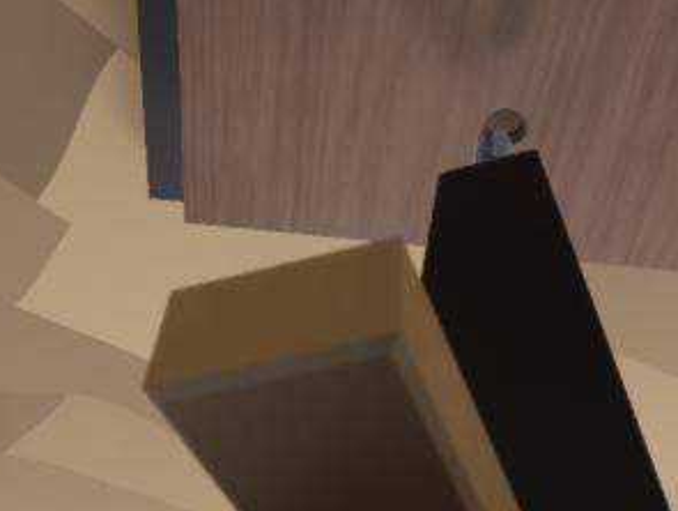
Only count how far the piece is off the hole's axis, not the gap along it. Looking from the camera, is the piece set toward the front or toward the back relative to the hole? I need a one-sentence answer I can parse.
It is set toward the front.

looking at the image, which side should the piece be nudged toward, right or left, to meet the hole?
right
